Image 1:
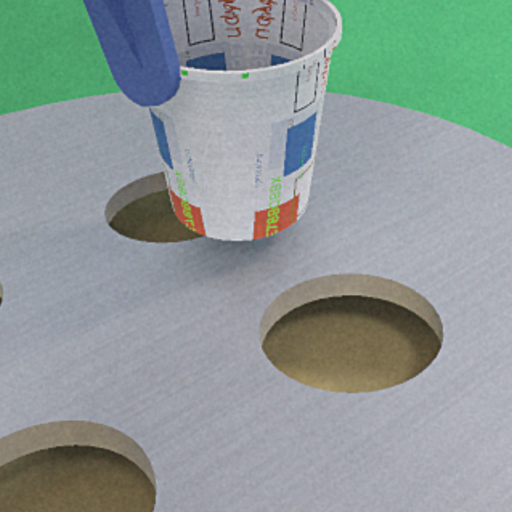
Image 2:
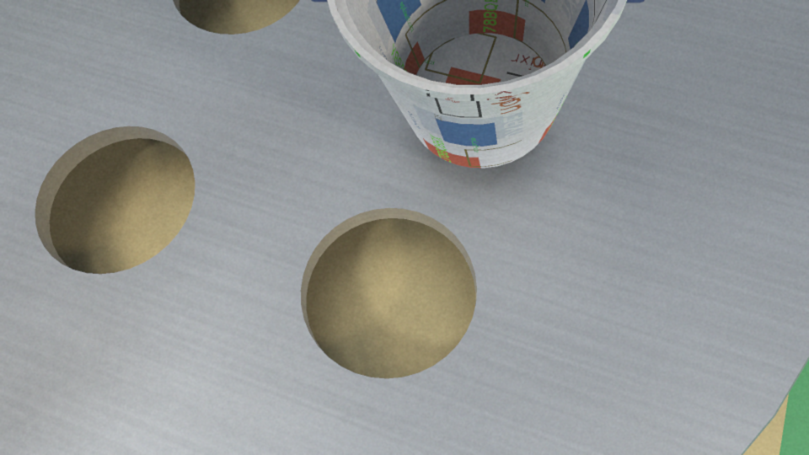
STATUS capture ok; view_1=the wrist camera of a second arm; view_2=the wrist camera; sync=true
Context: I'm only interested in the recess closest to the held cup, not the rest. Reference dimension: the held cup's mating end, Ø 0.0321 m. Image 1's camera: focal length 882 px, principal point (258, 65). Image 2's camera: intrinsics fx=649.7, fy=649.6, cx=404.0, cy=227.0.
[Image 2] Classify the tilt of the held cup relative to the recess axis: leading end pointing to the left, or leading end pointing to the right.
right
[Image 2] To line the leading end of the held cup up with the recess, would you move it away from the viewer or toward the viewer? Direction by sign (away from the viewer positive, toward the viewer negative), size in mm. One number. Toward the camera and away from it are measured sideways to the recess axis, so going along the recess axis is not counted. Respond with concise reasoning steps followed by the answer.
Image 2: leading end at (481, 97), recess at (484, 39)
Image 1: leading end at (240, 196), recess at (176, 203)
Let g be the gap along the axis, d the offset away from image 2's camera, and s the offset to the right in image 2
s ≈ 0.3 mm
In image 2 it looks -12.0 mm out along the axis: 0.62 g + 0.79 d = -12.0
In image 1 it looks -0.4 mm out along the axis: 0.87 g + 0.37 d + 0.33 s = -0.4
Solving: g = 8.8 mm, d = -22.1 mm
So: +22.1
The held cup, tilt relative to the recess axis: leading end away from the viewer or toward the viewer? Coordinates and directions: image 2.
away
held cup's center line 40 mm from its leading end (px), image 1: (234, 45)
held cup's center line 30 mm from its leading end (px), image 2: (477, 15)
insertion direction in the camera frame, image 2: [0.06, 0.37, 0.93]
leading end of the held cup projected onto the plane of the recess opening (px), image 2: (479, 119)
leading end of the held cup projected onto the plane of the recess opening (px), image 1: (242, 228)
